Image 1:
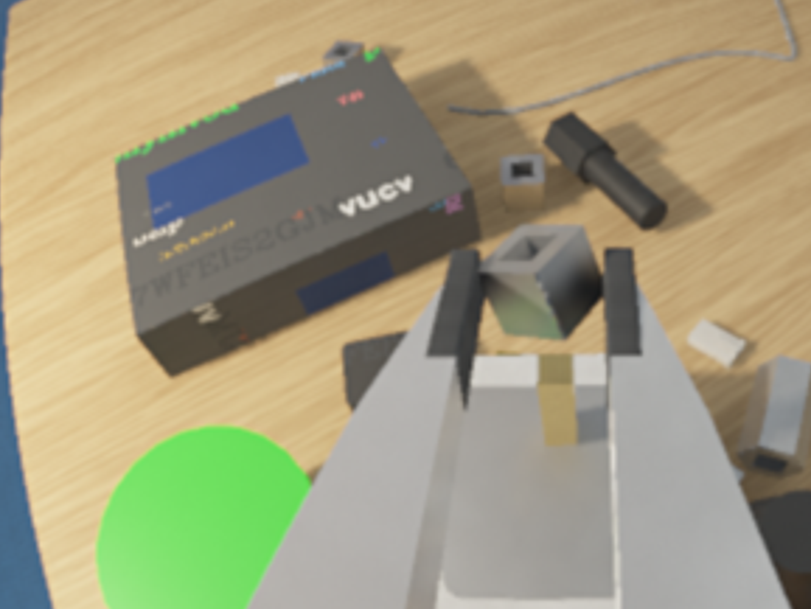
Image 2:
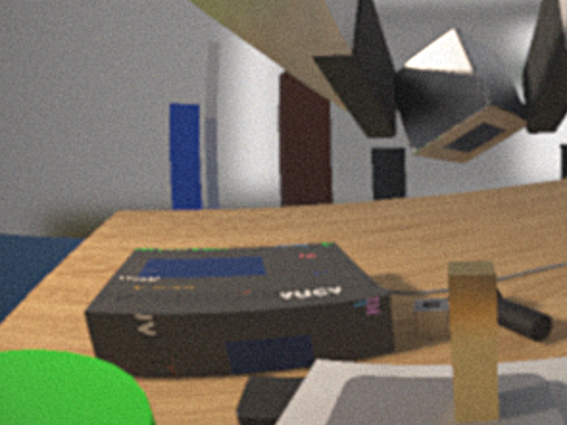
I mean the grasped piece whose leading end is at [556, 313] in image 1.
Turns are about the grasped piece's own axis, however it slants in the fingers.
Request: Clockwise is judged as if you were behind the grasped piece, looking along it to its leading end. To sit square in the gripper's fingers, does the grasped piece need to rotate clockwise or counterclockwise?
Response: Counterclockwise
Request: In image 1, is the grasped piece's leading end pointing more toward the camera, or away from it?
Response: Away
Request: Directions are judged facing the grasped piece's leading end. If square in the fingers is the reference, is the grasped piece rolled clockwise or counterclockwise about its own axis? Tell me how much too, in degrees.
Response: Counterclockwise, 34 degrees
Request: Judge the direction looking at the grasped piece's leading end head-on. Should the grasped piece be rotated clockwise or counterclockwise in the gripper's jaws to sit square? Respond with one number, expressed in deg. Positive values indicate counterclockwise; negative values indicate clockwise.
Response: -34
